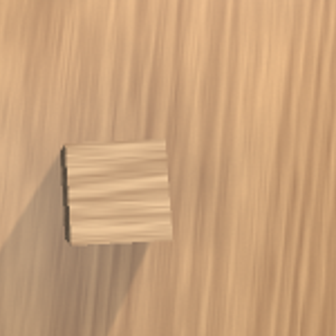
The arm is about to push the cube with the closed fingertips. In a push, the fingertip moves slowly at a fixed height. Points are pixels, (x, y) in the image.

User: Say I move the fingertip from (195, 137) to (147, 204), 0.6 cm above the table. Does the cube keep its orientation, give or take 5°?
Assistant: No.

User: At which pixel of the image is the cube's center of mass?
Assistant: (112, 192)

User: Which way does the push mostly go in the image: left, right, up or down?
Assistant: down
